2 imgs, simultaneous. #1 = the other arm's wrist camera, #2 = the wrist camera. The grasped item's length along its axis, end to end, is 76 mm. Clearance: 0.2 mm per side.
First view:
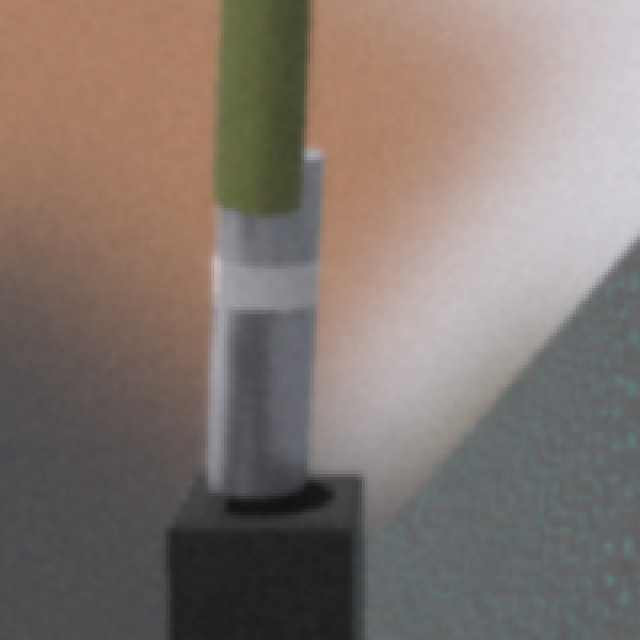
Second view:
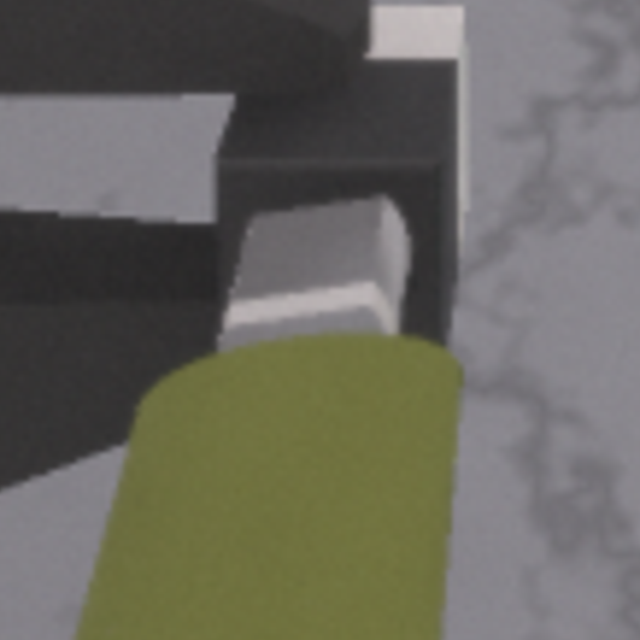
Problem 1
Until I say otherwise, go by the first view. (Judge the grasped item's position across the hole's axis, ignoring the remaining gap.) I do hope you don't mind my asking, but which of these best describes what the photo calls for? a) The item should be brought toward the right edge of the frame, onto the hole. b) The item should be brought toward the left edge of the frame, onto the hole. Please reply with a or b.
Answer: a
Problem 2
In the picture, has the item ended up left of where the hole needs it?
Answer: Yes
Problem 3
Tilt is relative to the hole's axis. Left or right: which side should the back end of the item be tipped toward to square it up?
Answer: Left
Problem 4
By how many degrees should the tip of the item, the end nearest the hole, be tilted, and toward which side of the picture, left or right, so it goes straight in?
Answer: 3° to the right
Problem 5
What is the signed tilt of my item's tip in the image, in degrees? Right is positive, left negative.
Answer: -3°
